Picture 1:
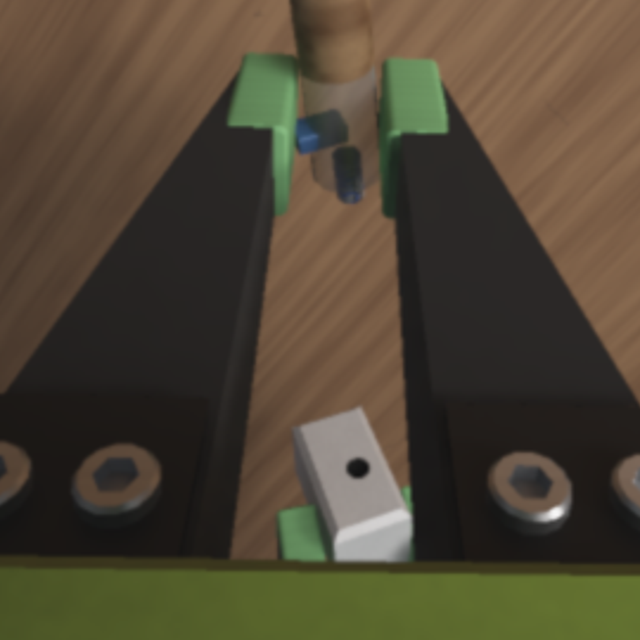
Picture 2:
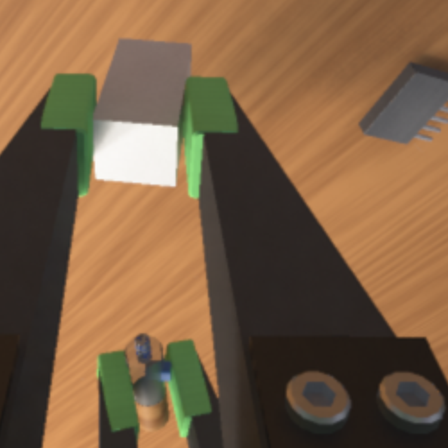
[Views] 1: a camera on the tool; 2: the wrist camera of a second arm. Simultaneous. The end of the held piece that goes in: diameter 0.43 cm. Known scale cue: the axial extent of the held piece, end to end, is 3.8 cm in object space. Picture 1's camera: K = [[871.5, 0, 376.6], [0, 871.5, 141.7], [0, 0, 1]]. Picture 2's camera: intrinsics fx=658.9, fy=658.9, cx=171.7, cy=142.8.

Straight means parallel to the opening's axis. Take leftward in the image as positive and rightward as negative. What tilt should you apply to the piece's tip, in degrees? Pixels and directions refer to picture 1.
4°

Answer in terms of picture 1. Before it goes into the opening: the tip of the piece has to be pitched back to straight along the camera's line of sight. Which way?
Toward the lens

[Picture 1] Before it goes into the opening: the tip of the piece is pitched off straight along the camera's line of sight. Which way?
Away from the lens

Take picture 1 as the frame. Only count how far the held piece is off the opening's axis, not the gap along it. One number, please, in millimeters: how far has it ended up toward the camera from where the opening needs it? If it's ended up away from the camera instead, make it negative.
+1 mm
